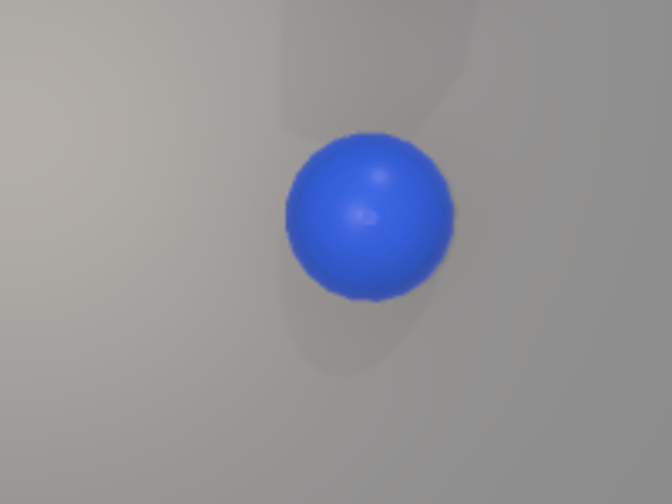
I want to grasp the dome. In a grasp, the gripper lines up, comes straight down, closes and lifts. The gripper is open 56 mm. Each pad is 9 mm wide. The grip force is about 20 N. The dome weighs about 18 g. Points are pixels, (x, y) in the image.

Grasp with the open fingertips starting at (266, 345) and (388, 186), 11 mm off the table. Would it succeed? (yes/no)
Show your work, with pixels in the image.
Way in: a finger hits the dome at (388, 184).
Answer: no
